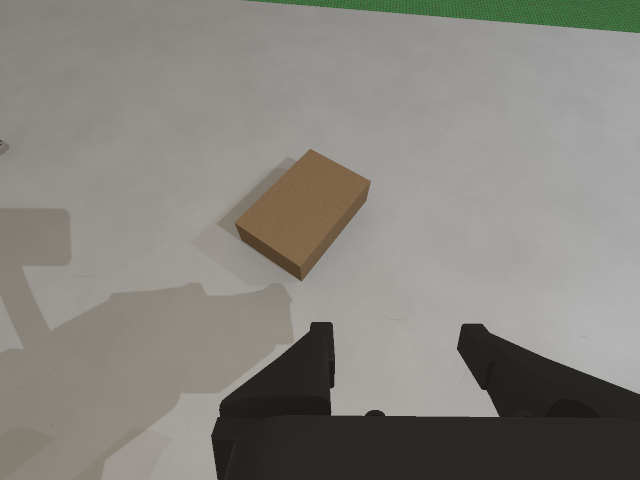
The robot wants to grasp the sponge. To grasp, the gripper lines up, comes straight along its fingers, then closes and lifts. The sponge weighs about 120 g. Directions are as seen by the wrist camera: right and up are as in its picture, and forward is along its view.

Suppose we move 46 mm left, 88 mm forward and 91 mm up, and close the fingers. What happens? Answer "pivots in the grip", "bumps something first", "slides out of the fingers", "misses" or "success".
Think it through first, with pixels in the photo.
Open fingertips: (258, 159) and (331, 160)
Their height above the table: 68 mm
Way in: clear.
Between the pads: nothing. They close 50 mm to the side of it.
Answer: misses

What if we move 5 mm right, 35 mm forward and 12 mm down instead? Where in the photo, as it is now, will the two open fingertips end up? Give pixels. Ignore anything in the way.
(339, 338) and (437, 339)

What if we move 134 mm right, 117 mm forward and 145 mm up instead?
(502, 98) and (566, 99)

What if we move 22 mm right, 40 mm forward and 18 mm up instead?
(372, 276) and (467, 277)

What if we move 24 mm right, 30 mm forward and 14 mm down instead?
(379, 345) and (480, 346)
